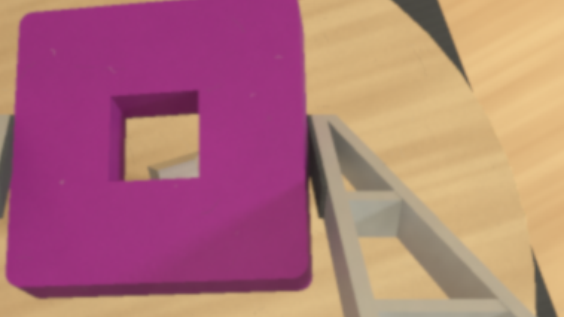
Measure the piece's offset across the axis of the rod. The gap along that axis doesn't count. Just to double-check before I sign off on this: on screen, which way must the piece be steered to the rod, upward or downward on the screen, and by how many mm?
Downward, 0.9 mm
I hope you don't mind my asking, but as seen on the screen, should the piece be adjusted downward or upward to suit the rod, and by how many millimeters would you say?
Downward, 0.9 mm
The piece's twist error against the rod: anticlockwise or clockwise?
The twist error is clockwise.
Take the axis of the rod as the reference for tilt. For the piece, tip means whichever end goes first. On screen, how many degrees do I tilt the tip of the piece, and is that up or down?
4°, up
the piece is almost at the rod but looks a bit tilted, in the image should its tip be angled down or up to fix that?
its tip should be angled up.
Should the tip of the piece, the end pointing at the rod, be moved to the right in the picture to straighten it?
No
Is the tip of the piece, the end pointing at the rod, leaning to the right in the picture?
Yes
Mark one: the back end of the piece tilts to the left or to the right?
left
